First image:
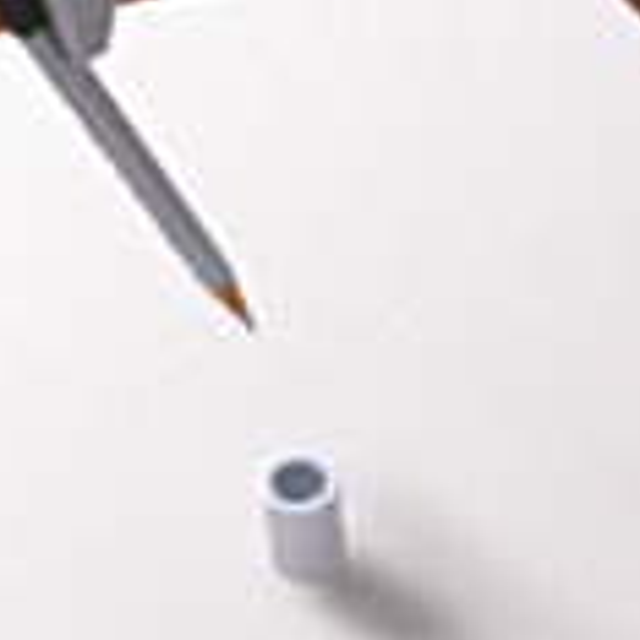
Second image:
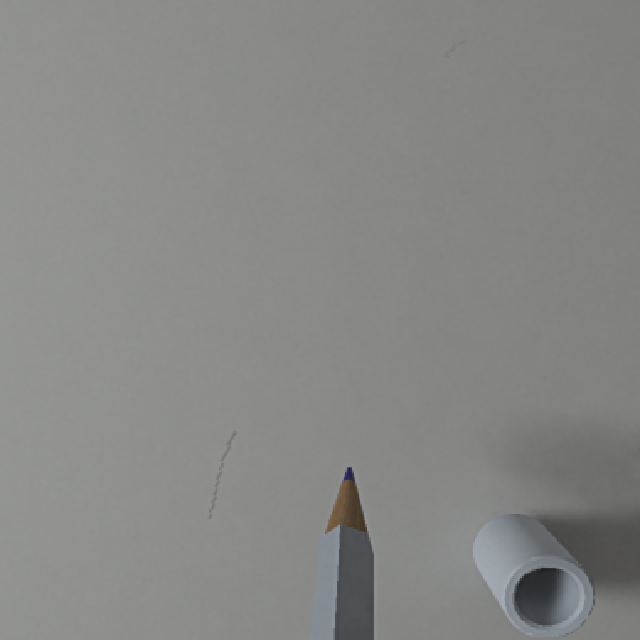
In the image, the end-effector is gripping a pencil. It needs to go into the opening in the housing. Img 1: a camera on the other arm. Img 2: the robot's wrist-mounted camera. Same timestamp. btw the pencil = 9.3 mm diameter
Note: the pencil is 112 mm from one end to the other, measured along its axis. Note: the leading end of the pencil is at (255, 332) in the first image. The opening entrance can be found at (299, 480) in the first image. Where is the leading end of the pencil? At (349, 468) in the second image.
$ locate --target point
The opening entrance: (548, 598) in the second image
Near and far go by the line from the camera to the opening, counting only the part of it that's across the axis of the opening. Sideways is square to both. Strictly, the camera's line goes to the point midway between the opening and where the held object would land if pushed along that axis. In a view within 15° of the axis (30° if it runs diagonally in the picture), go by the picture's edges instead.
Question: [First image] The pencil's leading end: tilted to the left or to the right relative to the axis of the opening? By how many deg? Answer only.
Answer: Right, 18°
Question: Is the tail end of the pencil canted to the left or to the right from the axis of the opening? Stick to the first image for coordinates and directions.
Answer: Left
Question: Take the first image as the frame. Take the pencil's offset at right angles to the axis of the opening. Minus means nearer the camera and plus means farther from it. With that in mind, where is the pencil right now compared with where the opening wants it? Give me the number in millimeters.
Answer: +44.4 mm
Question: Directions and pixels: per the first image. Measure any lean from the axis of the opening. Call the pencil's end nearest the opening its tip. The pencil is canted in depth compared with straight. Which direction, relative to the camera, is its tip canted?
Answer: Away from the camera
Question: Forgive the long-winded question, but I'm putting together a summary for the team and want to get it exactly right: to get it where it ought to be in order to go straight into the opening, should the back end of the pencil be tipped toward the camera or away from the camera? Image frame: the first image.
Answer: Away
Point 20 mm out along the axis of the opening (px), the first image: (292, 413)
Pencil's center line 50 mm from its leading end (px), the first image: (158, 196)
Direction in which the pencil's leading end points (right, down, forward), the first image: [0.34, 0.39, 0.86]
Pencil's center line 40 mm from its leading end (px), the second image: (342, 627)
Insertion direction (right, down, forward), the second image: [0.12, -0.17, 0.98]
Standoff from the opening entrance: 1.2 mm
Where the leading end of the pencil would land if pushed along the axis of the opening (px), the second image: (349, 466)
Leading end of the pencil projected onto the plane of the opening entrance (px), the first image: (256, 336)
